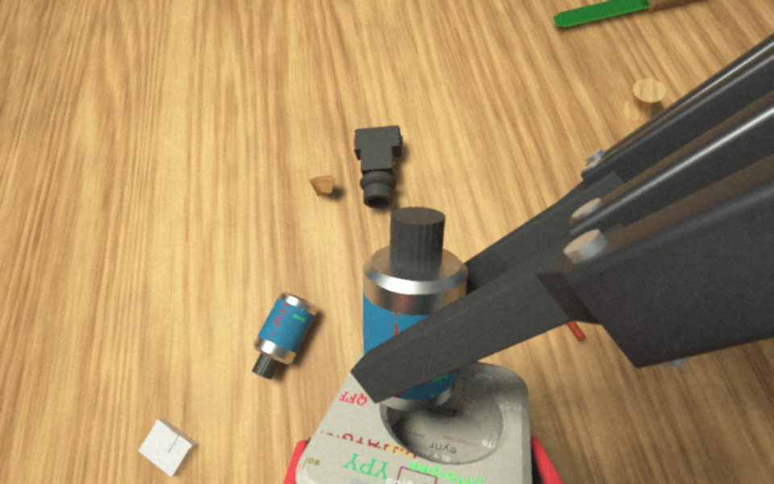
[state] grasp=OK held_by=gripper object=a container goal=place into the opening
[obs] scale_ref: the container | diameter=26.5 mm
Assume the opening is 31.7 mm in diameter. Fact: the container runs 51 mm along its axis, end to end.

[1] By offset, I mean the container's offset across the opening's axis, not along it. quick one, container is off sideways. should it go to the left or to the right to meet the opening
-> to the right

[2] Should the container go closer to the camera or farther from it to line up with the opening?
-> Closer
